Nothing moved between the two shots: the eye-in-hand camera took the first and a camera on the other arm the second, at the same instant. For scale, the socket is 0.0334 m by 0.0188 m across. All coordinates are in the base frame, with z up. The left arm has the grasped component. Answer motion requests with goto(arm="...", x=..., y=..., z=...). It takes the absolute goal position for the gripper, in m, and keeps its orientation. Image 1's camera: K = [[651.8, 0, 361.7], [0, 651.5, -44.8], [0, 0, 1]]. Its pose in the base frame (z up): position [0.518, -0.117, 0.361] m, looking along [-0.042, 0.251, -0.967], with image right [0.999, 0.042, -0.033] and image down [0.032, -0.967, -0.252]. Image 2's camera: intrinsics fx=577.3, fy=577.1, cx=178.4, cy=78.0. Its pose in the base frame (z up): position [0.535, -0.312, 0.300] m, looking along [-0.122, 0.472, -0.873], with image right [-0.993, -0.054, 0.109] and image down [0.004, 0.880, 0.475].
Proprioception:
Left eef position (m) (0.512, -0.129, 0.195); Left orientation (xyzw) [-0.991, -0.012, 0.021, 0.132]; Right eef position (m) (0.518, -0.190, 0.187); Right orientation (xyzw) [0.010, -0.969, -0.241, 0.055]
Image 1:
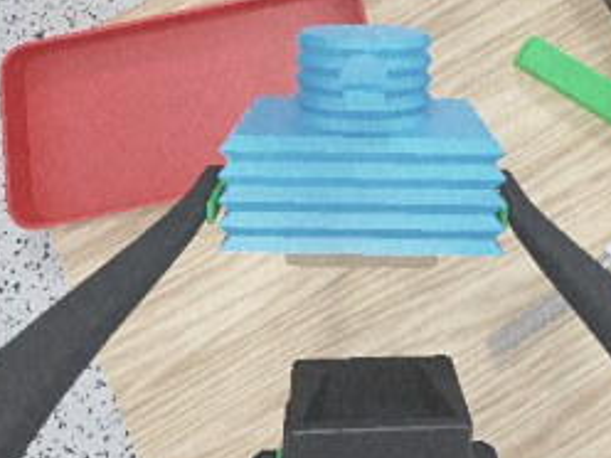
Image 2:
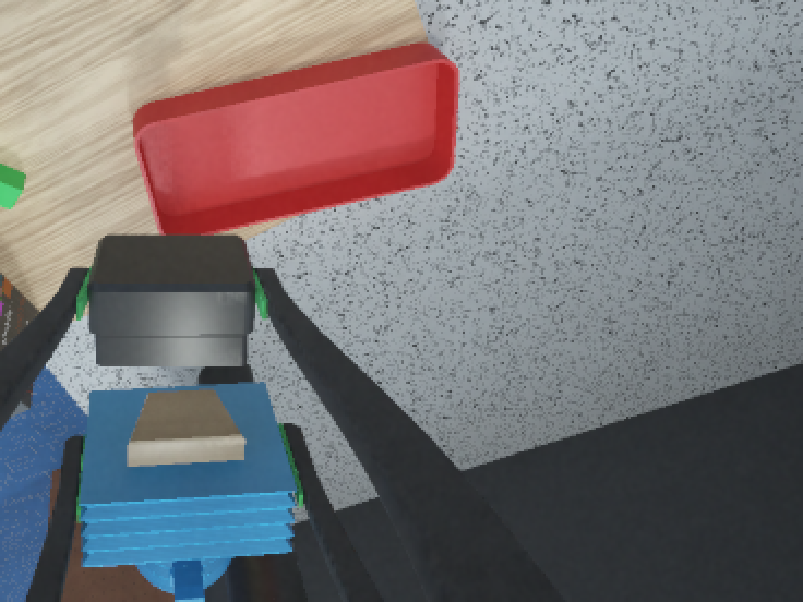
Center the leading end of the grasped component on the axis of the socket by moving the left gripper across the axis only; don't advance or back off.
goto(arm="left", x=0.516, y=-0.130, z=0.199)
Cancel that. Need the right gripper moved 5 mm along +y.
goto(arm="right", x=0.518, y=-0.185, z=0.187)
